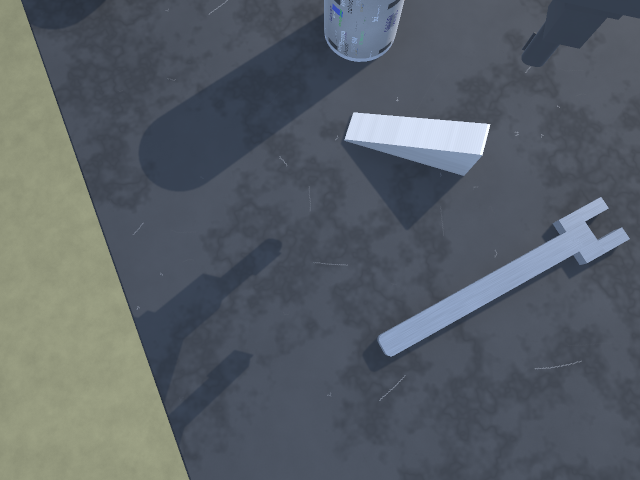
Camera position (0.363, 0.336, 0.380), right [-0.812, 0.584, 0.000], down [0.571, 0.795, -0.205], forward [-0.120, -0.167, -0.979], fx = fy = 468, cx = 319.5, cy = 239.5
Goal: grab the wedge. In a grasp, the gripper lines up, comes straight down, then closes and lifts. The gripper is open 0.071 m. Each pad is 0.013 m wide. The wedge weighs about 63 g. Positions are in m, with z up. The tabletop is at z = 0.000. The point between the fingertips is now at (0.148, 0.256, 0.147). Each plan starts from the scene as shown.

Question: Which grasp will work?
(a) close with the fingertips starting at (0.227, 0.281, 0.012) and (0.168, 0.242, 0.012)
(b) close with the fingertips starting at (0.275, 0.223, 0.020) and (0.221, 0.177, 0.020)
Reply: (a)

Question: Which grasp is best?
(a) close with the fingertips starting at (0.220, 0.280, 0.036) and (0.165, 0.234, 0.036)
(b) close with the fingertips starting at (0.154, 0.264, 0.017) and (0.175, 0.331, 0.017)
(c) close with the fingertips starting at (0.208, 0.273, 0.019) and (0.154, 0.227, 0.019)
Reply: (c)

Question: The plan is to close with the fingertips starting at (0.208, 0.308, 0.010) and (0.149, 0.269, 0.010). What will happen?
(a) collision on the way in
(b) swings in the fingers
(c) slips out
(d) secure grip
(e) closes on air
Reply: d

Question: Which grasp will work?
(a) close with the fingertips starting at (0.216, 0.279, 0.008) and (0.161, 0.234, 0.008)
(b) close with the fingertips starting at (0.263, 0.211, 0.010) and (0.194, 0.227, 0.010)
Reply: (a)

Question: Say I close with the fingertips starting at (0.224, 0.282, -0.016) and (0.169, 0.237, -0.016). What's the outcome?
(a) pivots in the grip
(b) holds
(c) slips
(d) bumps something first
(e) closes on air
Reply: d

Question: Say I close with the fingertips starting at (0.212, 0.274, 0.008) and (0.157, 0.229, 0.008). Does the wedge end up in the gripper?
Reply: Yes

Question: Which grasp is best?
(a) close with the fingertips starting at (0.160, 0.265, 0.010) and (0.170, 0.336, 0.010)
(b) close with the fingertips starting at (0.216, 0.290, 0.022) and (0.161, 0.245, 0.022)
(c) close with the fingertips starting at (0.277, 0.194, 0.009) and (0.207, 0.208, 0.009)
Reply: (b)
